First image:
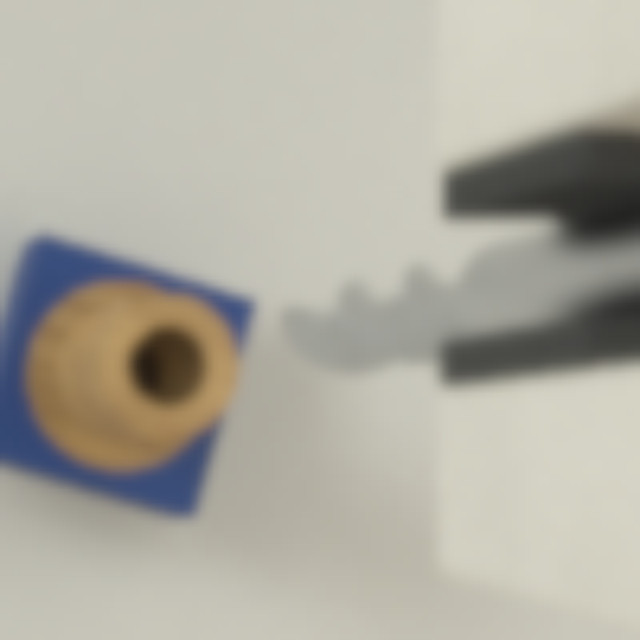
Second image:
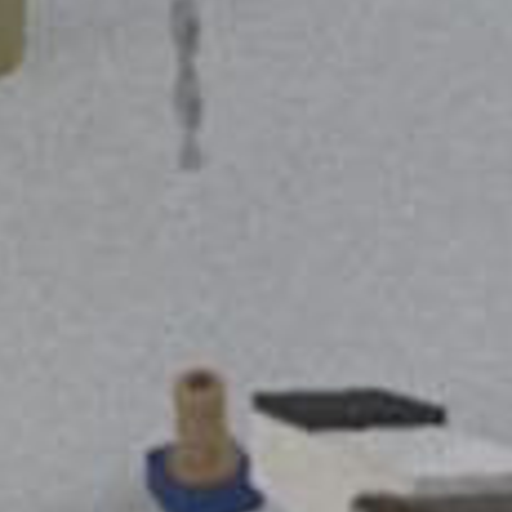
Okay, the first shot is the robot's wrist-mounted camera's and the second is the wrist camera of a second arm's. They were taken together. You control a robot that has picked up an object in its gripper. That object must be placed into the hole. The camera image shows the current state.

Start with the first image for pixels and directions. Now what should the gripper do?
It's lined up and straight, so push it straight in.
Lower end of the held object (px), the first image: (320, 334)
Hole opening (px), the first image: (168, 365)
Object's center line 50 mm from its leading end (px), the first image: (595, 278)
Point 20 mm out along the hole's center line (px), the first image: (229, 353)
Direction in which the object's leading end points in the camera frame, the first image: [-0.31, 0.00, 0.95]
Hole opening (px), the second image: (199, 381)
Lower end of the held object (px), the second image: (190, 166)
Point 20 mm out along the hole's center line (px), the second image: (195, 291)
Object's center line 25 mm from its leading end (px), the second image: (184, 29)
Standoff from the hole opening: 45 mm
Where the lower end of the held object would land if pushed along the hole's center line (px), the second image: (200, 381)
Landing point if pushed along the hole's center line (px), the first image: (166, 365)
